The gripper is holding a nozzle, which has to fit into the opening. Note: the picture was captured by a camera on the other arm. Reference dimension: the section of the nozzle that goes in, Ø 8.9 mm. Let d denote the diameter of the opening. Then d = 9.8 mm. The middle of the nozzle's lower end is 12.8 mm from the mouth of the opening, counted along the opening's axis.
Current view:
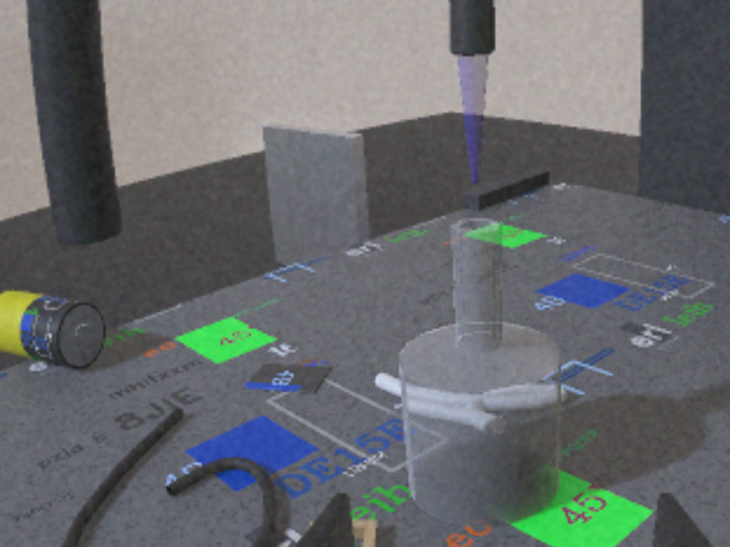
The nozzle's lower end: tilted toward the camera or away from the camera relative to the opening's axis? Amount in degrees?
0°

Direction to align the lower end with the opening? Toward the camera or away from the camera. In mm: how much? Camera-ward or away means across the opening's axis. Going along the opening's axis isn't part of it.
Unclear from this view: somewhere between 9 mm toward and 2 mm away. A closer look or another angle would help.

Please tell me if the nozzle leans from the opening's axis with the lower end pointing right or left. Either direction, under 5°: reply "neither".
neither
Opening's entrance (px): (476, 224)
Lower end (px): (475, 182)
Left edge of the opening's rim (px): (459, 225)
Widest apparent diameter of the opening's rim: 33 px
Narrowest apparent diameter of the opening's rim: 9 px
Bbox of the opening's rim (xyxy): [459, 220, 492, 229]
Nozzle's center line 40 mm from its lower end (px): (472, 46)
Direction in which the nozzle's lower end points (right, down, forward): [0.01, 0.91, 0.42]
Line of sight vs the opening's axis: 73°
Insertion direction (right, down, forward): [0.01, 0.91, 0.42]
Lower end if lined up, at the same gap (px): (475, 182)
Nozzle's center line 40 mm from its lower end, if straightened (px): (472, 46)
